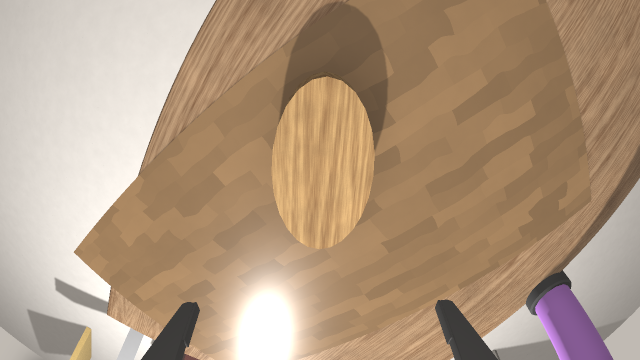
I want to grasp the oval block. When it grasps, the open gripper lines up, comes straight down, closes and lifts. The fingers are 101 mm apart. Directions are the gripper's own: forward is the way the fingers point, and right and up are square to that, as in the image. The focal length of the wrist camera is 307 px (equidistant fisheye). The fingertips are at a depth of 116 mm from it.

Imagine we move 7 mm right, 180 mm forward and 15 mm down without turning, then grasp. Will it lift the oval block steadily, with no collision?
Yes

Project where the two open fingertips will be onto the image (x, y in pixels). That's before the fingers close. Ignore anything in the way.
(269, 159) and (377, 158)

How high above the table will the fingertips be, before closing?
3 mm
